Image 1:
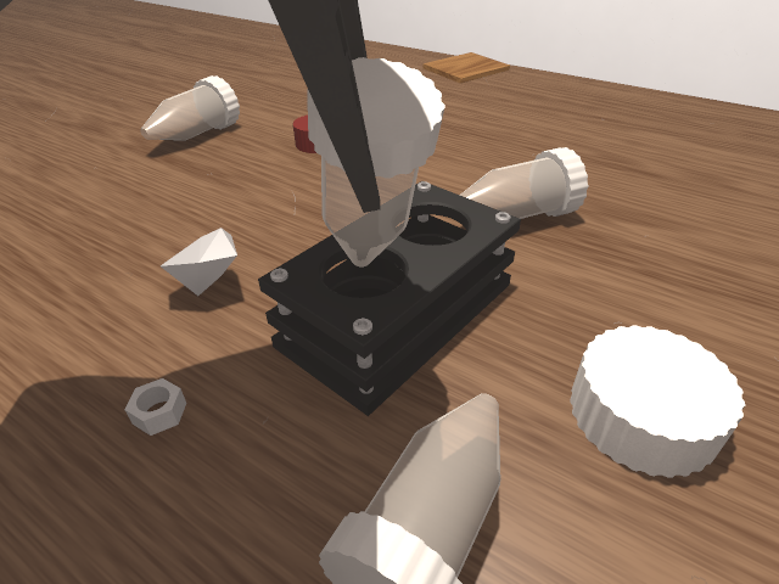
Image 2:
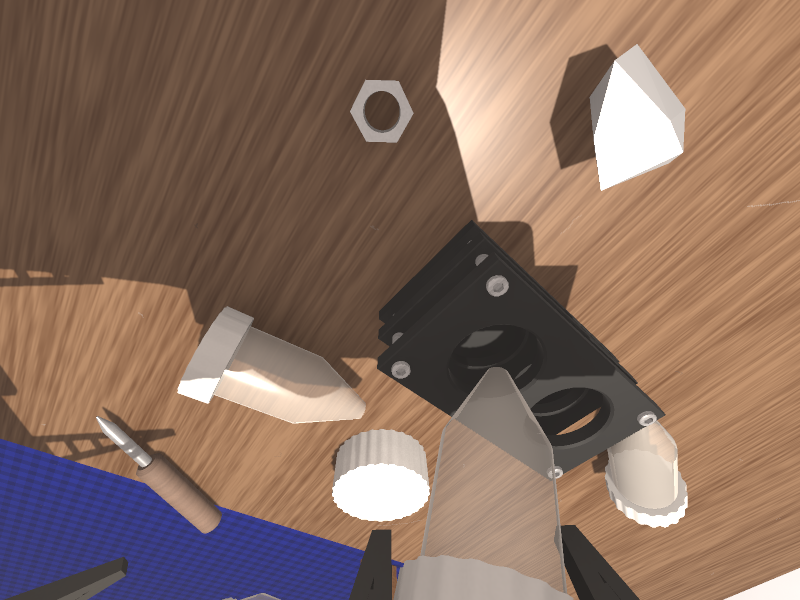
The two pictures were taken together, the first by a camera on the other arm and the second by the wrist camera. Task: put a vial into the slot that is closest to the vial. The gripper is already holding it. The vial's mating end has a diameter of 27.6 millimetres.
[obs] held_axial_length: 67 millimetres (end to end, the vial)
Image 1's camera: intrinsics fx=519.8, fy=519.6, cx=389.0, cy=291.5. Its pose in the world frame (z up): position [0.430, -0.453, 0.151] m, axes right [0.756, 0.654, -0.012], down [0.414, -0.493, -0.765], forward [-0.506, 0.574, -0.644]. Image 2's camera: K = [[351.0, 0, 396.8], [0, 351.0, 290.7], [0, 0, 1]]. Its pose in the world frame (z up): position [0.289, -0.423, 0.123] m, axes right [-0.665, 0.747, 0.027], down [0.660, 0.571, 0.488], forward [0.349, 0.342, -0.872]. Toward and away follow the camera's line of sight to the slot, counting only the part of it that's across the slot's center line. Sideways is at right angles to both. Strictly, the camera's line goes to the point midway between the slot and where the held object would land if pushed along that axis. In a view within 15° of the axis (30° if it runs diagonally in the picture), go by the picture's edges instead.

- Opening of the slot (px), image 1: (363, 268)
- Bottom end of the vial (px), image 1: (361, 259)
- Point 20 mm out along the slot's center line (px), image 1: (361, 221)
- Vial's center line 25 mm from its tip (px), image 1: (365, 211)
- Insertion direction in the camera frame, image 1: [0.01, 0.77, 0.64]
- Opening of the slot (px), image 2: (496, 365)
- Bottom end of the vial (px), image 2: (497, 374)
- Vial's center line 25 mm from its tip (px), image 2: (494, 447)
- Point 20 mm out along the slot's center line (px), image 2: (516, 413)
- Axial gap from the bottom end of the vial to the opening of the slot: 5.1 mm
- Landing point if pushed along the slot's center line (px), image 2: (493, 363)
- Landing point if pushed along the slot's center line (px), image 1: (361, 270)

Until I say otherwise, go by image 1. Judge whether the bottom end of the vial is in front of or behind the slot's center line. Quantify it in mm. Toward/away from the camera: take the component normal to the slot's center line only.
1.1 mm in front

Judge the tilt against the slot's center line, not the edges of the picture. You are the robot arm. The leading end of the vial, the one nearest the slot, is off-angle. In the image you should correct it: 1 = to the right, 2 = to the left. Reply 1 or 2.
1

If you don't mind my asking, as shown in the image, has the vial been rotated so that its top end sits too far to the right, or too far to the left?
Its top end sits 5° too far to the right.

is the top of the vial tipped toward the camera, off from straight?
yes

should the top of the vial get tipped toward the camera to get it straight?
no

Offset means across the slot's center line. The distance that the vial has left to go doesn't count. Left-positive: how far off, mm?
0.8 mm
